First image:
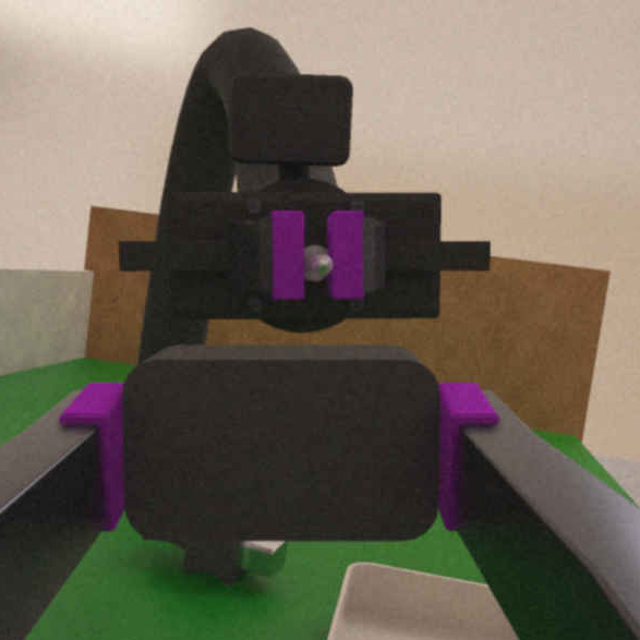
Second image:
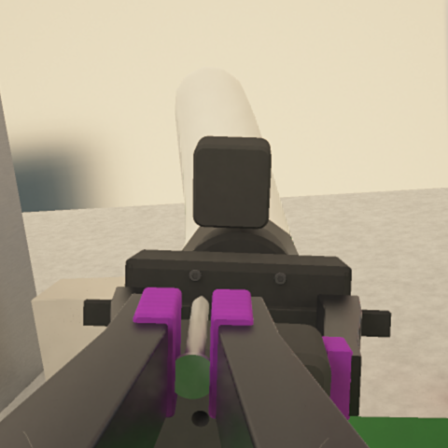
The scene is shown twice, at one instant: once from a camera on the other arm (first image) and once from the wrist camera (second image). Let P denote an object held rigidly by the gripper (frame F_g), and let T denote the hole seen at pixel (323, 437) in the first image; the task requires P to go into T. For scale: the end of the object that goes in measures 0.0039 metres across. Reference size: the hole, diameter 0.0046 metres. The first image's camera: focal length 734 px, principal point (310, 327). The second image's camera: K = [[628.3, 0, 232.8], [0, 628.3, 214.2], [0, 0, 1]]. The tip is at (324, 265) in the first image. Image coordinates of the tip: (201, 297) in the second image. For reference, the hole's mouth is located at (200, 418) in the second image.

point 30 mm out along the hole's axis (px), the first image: (320, 405)
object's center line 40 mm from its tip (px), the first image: (315, 263)
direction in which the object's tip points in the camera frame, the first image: [0.04, 0.09, -0.99]
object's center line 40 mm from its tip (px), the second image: (192, 374)
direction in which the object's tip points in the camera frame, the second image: [-0.01, -0.22, 0.98]
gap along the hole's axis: 0.7 mm
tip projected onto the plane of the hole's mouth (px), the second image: (201, 296)
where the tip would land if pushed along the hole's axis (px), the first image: (324, 265)
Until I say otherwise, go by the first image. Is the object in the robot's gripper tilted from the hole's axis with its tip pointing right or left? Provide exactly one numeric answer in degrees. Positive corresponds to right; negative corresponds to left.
+2
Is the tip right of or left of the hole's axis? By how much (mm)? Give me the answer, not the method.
right, 0.3 mm
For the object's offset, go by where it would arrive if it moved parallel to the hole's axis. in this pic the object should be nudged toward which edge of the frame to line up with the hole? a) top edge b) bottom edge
b
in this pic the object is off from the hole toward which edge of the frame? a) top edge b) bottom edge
a
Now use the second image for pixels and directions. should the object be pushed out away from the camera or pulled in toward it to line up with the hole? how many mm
pushed out away from the camera, 32.1 mm
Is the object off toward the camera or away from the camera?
toward the camera
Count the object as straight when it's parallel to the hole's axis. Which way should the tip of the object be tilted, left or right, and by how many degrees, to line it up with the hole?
Right, 2 degrees
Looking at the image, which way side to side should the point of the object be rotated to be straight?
Right
